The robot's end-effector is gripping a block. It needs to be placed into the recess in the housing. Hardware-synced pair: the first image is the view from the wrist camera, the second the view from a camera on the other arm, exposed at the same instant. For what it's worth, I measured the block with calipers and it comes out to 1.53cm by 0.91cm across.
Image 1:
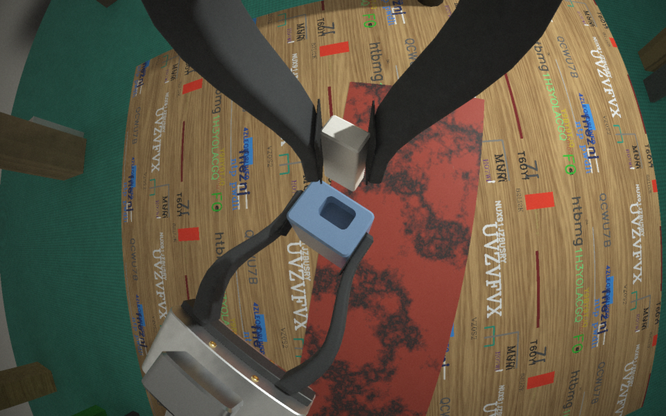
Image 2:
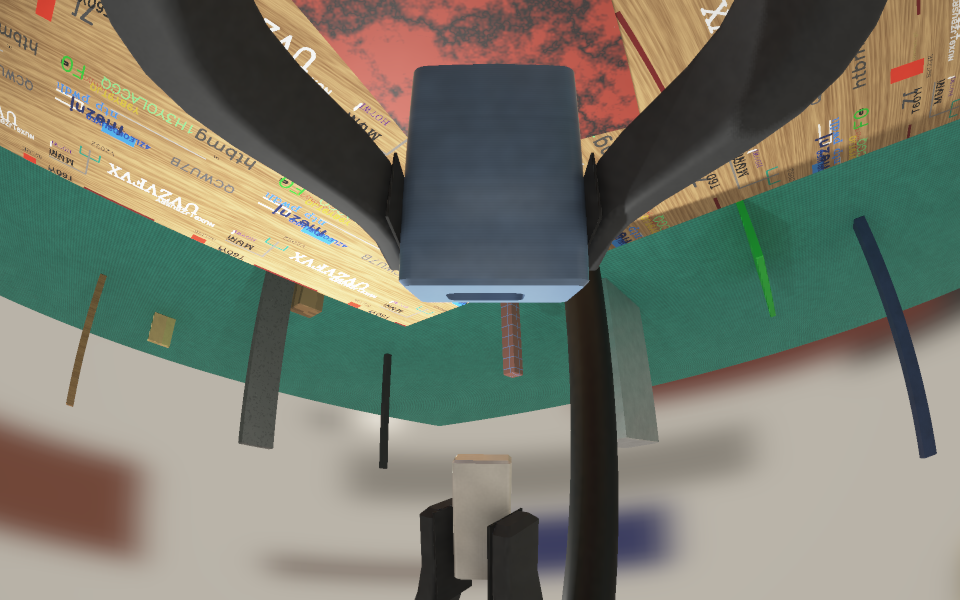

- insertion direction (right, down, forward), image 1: [-0.01, 0.33, 0.95]
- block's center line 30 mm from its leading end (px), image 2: (482, 557)
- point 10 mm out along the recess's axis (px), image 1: (336, 207)
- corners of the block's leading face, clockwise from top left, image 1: (335, 161), (362, 176), (353, 190), (325, 175)

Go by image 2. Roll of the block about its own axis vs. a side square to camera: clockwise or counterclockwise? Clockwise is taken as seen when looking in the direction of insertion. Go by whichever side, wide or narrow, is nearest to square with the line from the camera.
counterclockwise
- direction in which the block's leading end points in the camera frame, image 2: [0.00, -0.99, 0.15]
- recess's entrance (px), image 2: (485, 297)
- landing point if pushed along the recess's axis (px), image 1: (343, 206)
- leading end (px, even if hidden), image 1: (344, 176)
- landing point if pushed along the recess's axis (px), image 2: (482, 299)

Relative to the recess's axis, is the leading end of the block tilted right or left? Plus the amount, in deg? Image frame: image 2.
0.0°
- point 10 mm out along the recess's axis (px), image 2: (485, 336)
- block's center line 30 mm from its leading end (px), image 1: (344, 140)

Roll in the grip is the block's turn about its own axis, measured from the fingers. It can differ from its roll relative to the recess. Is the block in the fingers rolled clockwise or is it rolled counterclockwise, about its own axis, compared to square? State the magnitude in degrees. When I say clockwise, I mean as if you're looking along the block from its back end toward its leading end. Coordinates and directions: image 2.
clockwise, 30.2°
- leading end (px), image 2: (482, 457)
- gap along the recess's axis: 42 mm
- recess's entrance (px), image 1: (336, 212)

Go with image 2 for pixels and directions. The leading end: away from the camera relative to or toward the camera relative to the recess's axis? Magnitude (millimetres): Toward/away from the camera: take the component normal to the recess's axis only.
away, 5 mm

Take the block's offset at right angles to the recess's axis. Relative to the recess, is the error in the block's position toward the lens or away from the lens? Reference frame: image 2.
Away from the lens

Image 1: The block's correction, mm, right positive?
-4 mm

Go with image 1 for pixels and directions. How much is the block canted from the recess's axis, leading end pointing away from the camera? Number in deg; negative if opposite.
0.0

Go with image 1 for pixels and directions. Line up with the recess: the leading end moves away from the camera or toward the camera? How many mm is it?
toward, 3 mm

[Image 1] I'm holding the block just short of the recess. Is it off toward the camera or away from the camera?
It's off away from the camera.
